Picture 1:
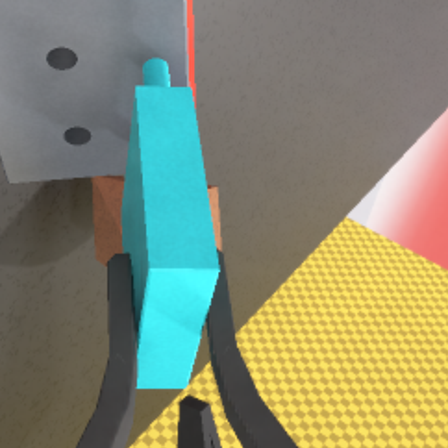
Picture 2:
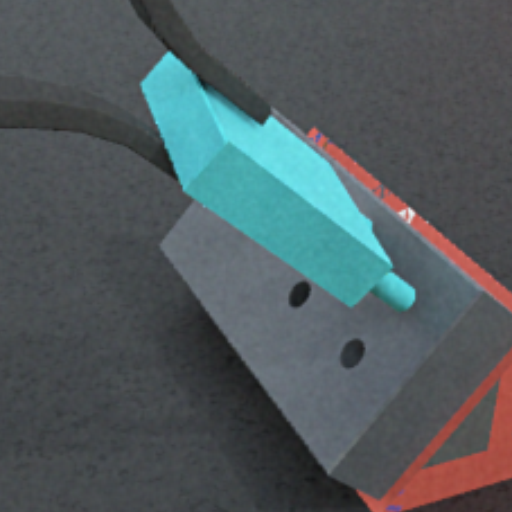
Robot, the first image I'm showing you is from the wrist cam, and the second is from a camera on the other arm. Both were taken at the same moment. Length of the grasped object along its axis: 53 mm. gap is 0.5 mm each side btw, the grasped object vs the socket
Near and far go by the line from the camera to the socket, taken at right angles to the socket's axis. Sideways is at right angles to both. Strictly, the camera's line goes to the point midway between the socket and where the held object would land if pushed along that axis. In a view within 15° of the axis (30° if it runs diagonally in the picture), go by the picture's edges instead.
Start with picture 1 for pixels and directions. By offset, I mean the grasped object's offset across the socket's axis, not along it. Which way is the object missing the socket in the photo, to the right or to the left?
It's missing it to the right.
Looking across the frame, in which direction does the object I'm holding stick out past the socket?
To the right.
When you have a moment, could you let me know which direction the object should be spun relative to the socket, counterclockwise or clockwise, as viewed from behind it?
Counterclockwise
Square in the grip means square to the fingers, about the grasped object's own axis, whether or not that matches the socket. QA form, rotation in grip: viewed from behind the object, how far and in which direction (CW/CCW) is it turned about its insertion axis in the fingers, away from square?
9° CW
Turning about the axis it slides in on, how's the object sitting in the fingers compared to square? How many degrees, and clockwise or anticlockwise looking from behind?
9 degrees clockwise
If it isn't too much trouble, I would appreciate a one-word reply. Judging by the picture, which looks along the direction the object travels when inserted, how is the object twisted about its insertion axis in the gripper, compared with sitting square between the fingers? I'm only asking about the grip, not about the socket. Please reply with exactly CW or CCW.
CW
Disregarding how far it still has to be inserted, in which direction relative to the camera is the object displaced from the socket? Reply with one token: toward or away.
away
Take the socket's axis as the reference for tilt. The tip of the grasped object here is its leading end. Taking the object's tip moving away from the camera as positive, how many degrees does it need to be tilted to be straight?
-3°
